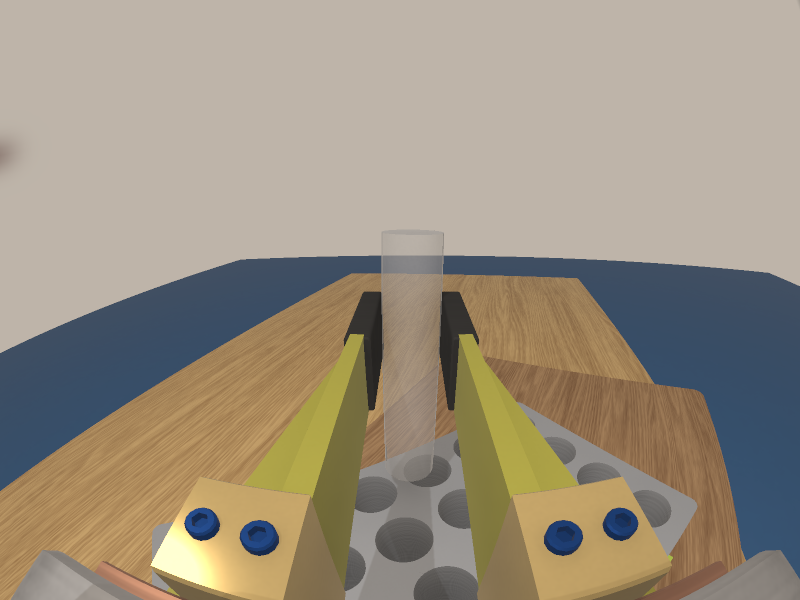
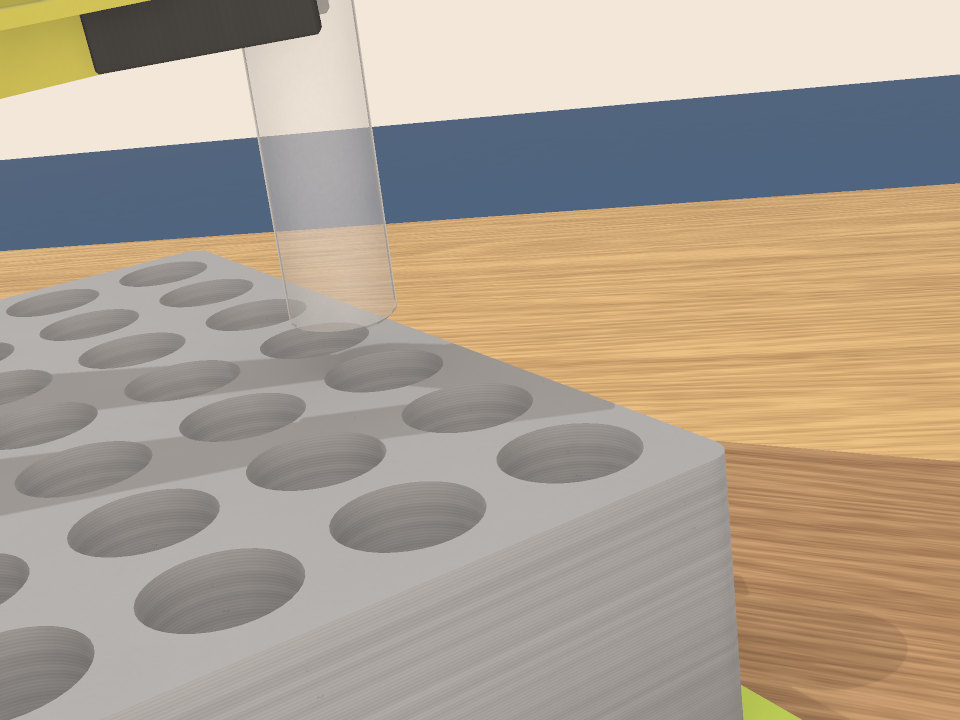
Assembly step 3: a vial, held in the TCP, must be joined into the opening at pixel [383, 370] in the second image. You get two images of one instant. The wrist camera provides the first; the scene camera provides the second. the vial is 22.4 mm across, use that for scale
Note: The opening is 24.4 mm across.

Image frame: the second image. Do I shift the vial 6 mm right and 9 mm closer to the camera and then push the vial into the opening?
No. Tilt the vial's upper end 4° farther from the camera, pivoting on its leading end. Then make that move, and push it straight in.
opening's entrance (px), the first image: (427, 470)
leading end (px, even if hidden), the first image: (409, 466)
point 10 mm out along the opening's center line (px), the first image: (426, 456)
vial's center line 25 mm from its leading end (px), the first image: (409, 426)
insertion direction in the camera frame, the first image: [0.05, 0.95, 0.29]
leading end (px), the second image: (344, 316)
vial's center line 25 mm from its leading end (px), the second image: (325, 199)
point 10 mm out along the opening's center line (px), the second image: (376, 323)
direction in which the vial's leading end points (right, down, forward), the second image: [0.11, 0.92, 0.38]
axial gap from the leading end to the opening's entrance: 10 mm
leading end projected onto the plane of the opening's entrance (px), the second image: (351, 361)
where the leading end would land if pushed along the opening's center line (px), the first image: (410, 480)
